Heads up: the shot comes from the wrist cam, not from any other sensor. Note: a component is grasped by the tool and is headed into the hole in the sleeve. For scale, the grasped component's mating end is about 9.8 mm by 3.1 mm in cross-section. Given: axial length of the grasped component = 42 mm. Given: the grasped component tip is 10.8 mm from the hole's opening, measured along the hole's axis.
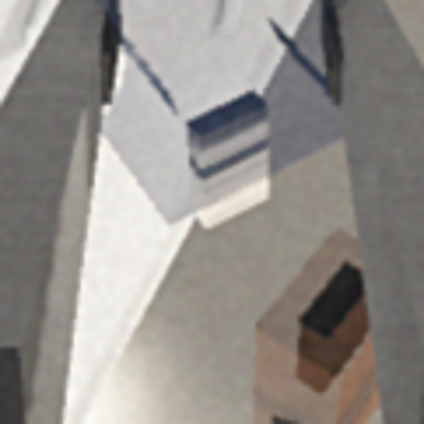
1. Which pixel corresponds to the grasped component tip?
[231, 206]

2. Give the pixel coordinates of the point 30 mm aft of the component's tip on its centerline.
[223, 48]

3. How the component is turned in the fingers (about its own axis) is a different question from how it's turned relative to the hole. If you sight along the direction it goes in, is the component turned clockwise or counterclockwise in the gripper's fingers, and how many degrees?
Counterclockwise, 31 degrees

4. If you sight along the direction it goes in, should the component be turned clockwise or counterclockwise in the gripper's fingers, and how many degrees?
Clockwise, 31 degrees

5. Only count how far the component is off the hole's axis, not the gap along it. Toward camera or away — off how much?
7 mm away from the camera.

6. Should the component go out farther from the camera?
No

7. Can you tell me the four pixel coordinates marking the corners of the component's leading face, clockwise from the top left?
[195, 213], [255, 183], [266, 198], [206, 228]

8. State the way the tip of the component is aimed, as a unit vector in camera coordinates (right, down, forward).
[0.04, 0.71, 0.71]

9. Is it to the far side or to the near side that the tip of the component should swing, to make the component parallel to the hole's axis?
far side

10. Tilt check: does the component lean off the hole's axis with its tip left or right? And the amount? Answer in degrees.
right, 2 degrees

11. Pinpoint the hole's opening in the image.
[336, 299]

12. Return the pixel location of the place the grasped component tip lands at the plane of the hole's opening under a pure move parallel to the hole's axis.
[231, 251]

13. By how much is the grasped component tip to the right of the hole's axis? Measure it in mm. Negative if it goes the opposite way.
-15

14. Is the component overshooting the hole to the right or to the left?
left

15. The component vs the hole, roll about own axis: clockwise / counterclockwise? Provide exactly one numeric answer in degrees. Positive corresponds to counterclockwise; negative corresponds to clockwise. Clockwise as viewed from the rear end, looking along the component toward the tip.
-22

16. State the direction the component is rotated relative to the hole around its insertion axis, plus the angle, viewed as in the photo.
clockwise, 22°
